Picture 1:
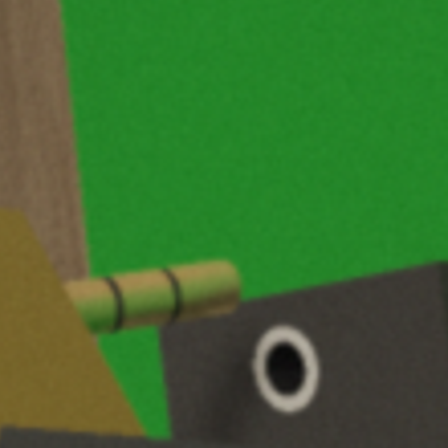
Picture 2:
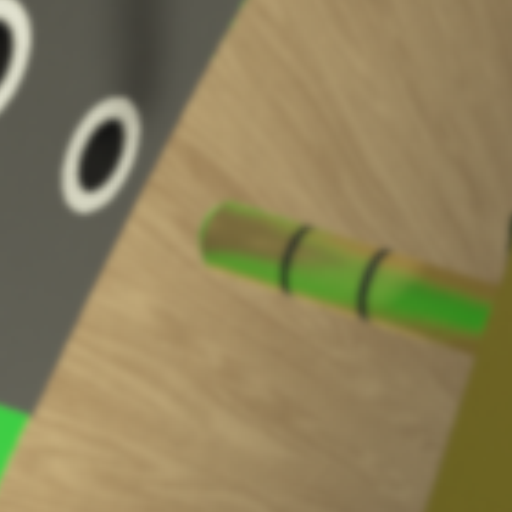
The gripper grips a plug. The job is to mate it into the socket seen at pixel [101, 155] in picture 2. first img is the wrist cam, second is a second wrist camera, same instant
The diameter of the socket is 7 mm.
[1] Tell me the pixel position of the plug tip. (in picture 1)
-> (230, 285)

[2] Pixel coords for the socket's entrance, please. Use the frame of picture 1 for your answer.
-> (285, 368)

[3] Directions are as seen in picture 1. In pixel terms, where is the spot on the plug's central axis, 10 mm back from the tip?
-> (158, 297)

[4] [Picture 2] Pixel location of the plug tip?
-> (212, 232)

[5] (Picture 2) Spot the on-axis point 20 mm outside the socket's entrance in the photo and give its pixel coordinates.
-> (298, 240)

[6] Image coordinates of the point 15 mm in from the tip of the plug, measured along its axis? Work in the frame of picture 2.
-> (358, 279)

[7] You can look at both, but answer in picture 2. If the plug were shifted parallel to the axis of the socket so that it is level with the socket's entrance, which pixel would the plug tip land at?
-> (144, 202)

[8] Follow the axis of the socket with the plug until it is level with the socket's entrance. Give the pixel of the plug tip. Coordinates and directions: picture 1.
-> (279, 282)

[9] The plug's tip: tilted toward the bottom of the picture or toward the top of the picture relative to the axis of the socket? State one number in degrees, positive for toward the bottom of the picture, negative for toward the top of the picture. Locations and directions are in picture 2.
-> 5

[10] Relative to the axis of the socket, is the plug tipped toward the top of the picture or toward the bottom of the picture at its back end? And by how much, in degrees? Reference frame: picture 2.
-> 5° up

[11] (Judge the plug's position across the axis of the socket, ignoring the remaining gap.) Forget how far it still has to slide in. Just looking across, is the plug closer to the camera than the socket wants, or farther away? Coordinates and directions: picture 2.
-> farther away

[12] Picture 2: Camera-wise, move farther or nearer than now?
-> Nearer

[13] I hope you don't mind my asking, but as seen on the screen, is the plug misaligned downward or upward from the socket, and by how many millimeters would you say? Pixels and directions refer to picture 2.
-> Downward, 2.3 mm

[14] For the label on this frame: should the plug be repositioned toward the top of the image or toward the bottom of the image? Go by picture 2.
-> Top

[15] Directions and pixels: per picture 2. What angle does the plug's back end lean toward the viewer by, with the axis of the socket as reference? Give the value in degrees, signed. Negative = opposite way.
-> 3

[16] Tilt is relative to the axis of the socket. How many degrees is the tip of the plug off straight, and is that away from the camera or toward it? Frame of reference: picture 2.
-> 3°, away from the camera

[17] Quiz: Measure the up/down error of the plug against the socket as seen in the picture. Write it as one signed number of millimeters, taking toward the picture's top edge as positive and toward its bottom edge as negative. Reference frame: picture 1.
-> +10.5 mm

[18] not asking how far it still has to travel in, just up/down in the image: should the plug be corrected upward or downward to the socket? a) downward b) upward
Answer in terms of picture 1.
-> a
